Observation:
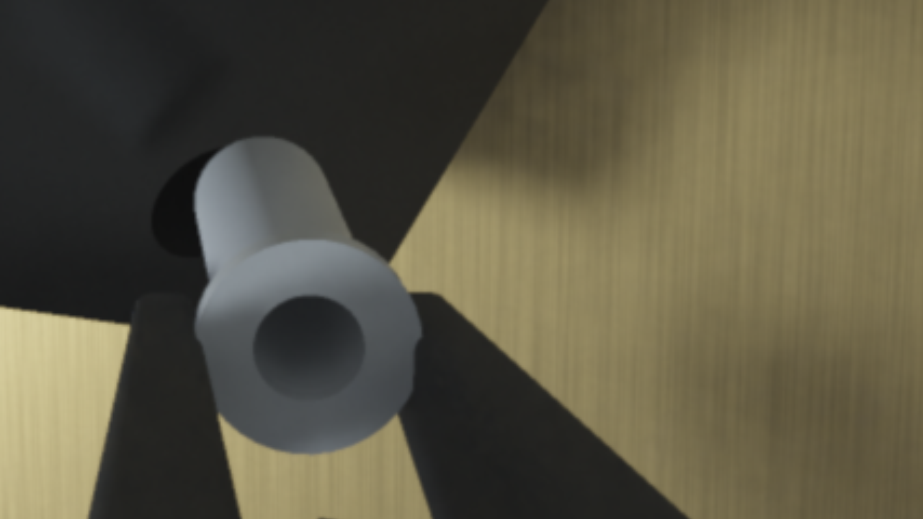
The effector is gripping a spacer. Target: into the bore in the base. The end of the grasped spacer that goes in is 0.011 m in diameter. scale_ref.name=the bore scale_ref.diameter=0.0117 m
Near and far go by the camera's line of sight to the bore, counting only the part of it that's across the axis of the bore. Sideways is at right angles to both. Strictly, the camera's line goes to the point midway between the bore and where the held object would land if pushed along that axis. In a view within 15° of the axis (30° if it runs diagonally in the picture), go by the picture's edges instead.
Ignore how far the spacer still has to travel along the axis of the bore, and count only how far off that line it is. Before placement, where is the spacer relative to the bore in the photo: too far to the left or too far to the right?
It's too far to the right.
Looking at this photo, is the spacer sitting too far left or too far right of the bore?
It's sitting too far right.
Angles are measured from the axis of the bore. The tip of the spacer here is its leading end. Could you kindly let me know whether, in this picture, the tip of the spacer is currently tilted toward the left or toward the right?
The tip is tilted toward the right.
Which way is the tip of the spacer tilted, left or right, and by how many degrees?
Right, 7.1 degrees
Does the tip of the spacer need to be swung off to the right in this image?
No.
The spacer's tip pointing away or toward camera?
away
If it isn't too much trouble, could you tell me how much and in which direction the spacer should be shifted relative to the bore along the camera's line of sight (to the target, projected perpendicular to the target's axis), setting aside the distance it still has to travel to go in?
4 mm away from the camera
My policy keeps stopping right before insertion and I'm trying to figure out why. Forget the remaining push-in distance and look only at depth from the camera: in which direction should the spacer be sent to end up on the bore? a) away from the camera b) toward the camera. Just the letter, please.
a
